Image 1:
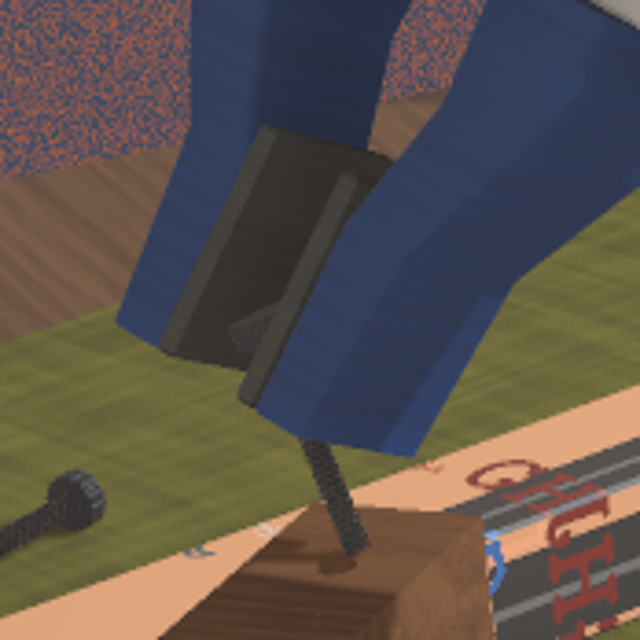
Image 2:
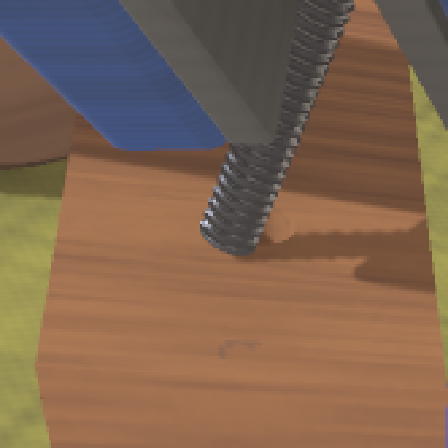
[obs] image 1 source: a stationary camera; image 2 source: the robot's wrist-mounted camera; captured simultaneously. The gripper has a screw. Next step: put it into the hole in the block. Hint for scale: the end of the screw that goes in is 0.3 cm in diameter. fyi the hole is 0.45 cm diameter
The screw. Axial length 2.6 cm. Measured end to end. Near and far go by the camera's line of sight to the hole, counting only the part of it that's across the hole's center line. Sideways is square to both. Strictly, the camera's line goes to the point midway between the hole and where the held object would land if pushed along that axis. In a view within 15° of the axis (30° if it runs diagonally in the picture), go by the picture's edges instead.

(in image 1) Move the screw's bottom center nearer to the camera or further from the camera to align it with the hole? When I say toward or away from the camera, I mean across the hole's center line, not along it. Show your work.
Image 1: bottom at (358, 550), hole at (334, 566)
Image 2: bottom at (226, 239), hole at (253, 222)
Let g be the gap along the axis, d the offset away from image 1's camera, and s the offset to the right in image 1
s ≈ 2.5 mm
In image 1 it looks 1.3 mm out along the axis: 0.93 g + 0.38 d = 1.3
In image 2 it looks -1.0 mm out along the axis: 0.86 g - 0.46 d - 0.22 s = -1.0
Solving: g = 0.6 mm, d = 2.0 mm
So: Nearer
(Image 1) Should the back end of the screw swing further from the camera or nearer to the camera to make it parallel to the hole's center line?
Nearer
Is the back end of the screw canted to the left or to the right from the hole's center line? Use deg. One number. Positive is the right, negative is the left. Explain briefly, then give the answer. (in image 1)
Bottom at (358, 550)
20 mm back along its center line: (283, 365)
If it were straight, that would be at (338, 362)
The difference has a component of 55.6 px to the left
At about 10.14 px/mm, that's 55.6 / 10.14 = 5.5 mm
Its back end leans asin(5.5 / 20) = 16° that way, so its bottom points to the right
So: -16
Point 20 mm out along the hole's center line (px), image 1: (314, 378)
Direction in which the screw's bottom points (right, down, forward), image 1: [0.37, 0.92, 0.16]
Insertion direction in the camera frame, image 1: [0.09, 0.93, 0.35]
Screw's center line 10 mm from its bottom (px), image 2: (285, 91)
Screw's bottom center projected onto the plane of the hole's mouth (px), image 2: (227, 248)
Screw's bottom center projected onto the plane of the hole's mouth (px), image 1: (358, 555)
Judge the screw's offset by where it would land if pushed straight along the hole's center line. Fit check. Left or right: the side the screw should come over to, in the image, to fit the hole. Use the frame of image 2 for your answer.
Right
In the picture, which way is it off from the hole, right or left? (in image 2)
left
